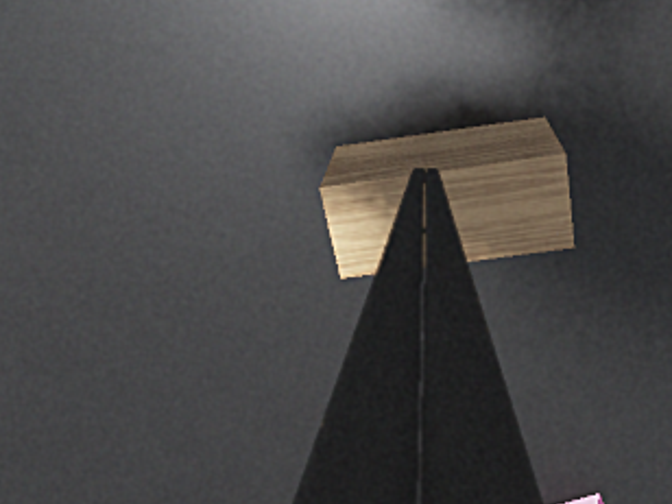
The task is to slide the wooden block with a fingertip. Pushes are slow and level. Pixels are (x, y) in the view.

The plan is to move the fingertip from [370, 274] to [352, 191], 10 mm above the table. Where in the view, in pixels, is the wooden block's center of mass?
[447, 193]

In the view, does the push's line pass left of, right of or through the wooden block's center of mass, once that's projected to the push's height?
Left of it

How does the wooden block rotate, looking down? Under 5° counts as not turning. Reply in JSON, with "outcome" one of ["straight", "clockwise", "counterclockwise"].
{"outcome": "clockwise"}
